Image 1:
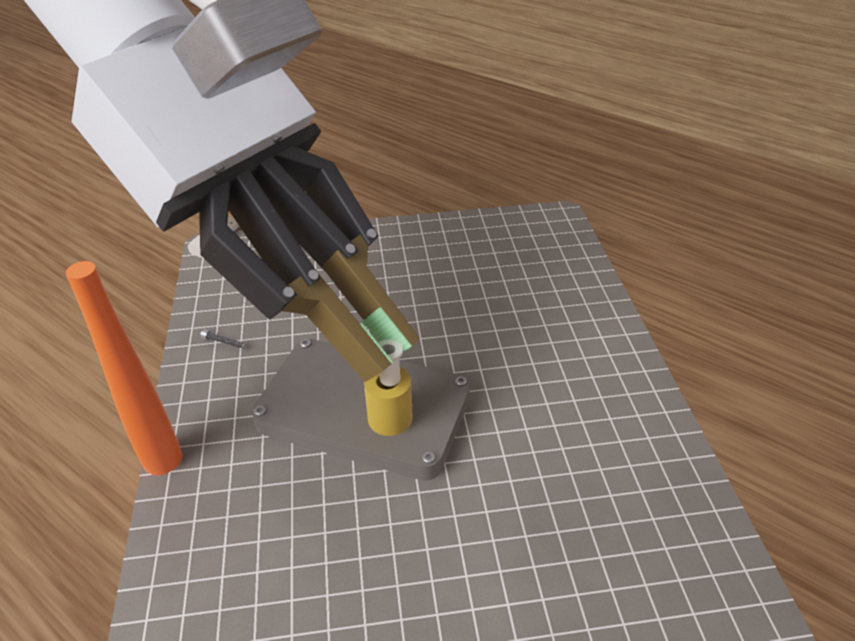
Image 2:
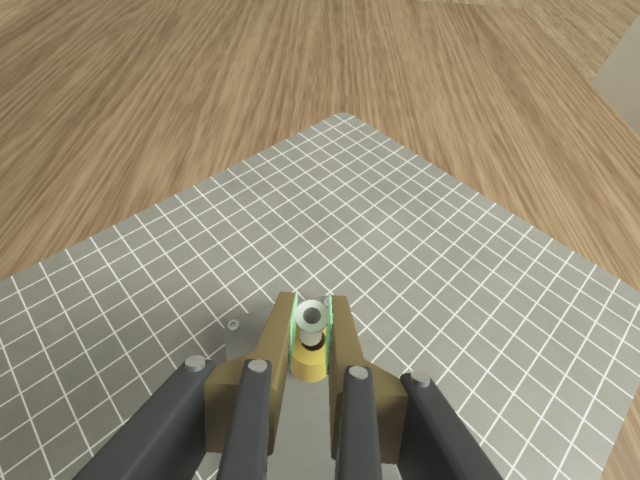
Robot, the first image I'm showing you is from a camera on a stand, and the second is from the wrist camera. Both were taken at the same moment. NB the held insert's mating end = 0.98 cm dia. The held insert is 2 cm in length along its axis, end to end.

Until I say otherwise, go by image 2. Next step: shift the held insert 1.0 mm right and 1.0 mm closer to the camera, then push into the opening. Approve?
Yes. It's already straight, so go ahead.
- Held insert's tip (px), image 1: (390, 378)
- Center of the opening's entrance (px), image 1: (387, 380)
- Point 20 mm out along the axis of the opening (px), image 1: (385, 351)
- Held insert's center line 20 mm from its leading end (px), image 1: (388, 349)
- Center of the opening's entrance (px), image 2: (312, 338)
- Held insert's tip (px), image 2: (310, 334)
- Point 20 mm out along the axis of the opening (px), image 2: (314, 319)
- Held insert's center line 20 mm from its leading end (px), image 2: (311, 315)
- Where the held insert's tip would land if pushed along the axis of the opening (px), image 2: (310, 335)
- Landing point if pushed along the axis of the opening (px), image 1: (390, 380)
